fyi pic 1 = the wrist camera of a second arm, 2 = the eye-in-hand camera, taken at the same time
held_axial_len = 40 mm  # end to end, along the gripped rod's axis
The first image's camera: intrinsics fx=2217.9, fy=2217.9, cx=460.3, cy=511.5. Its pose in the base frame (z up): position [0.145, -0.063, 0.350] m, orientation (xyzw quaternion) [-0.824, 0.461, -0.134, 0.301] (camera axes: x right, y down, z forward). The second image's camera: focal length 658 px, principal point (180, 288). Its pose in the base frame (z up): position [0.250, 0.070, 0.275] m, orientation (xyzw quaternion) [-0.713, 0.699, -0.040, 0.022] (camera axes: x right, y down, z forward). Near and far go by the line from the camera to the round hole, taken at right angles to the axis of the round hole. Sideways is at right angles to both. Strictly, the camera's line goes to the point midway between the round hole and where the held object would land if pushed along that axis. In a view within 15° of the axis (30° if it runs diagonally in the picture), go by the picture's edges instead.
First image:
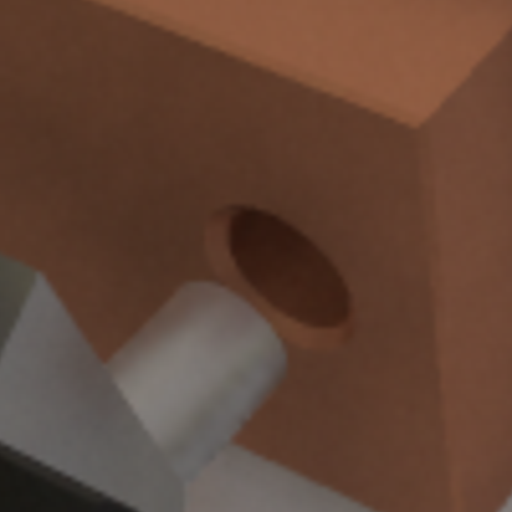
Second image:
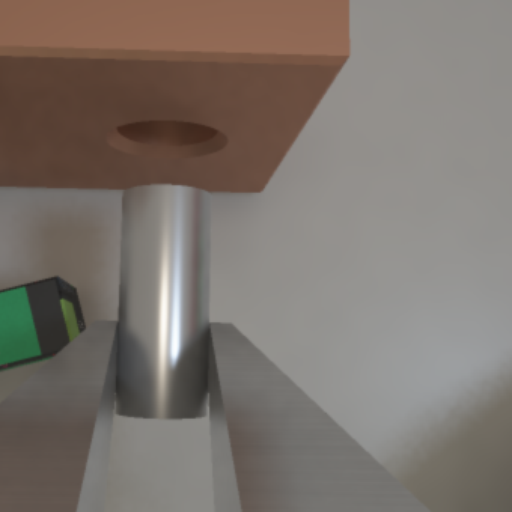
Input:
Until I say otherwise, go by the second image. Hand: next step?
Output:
It's lined up and straight, so push it straight in.
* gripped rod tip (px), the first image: (231, 334)
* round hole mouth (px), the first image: (279, 279)
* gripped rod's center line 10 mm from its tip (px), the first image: (181, 388)
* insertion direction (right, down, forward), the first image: [0.54, -0.68, 0.50]
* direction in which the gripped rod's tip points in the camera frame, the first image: [0.55, -0.68, 0.50]
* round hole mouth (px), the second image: (167, 141)
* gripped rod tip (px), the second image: (167, 195)
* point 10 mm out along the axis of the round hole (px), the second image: (165, 193)
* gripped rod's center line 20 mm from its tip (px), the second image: (164, 302)
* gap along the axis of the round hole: 10 mm
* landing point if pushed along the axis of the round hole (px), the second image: (168, 141)
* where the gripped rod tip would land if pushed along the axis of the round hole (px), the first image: (281, 281)
